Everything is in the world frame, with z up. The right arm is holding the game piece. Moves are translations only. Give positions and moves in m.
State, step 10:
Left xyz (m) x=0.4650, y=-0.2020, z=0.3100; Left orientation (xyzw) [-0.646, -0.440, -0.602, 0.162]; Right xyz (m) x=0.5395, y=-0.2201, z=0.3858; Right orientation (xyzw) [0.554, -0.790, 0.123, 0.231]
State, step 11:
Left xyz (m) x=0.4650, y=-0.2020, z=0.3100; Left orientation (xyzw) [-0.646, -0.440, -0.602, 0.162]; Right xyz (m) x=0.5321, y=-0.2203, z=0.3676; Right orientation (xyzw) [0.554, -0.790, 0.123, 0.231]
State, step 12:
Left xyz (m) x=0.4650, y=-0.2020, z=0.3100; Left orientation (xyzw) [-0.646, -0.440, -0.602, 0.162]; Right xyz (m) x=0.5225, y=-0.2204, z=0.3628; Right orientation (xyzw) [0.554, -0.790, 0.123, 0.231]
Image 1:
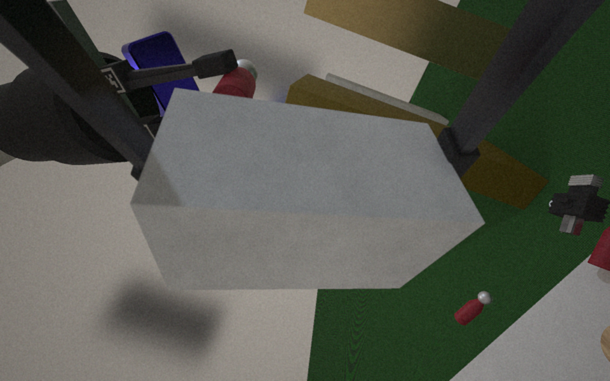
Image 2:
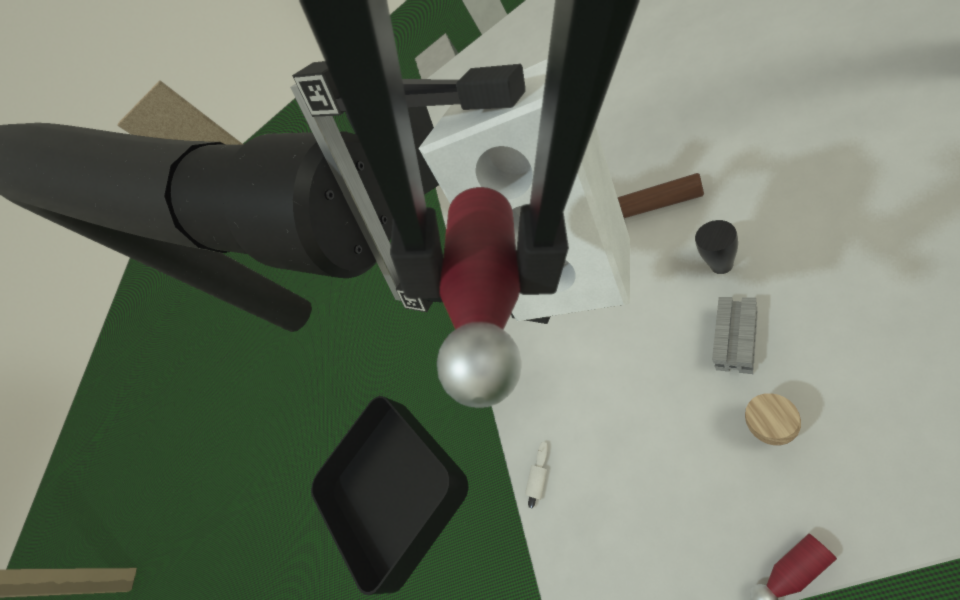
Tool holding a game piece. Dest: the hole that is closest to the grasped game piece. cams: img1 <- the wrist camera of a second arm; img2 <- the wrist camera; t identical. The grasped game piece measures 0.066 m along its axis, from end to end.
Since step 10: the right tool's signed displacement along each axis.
x=-0.0170, y=-0.0003, z=-0.0230
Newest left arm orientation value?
[-0.646, -0.440, -0.602, 0.162]
